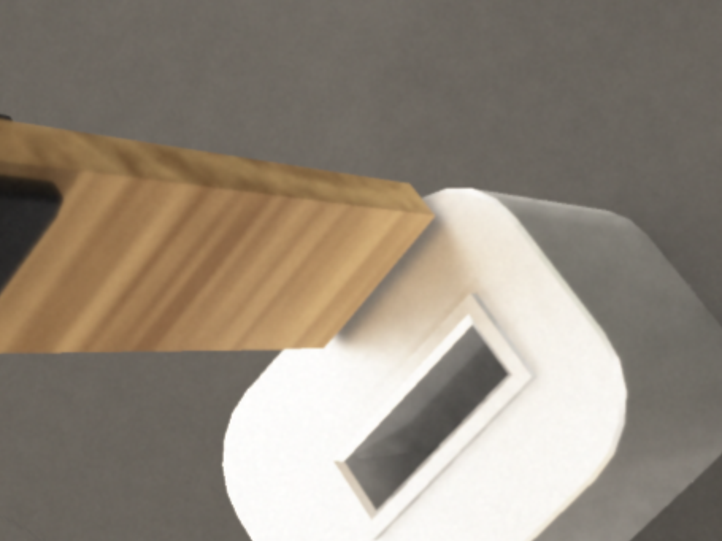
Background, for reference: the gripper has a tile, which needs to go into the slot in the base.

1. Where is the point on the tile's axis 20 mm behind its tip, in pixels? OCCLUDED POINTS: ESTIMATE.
(229, 258)
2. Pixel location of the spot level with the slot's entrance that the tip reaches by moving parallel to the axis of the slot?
(368, 267)
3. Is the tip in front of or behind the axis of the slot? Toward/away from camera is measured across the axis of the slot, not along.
behind
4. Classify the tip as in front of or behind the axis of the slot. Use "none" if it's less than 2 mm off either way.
behind
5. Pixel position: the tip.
(367, 267)
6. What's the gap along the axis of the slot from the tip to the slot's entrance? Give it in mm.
0.1 mm
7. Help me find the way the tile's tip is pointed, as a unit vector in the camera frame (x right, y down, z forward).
[0.46, 0.06, 0.89]
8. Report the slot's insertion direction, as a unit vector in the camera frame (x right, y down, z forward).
[0.46, 0.06, 0.89]
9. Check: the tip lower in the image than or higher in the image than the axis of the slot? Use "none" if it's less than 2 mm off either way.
higher
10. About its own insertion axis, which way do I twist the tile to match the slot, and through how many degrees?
Clockwise, through 2 degrees.
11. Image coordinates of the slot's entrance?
(419, 419)
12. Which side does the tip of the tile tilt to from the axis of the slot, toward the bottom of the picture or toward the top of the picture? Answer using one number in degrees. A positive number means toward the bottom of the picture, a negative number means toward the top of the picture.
0
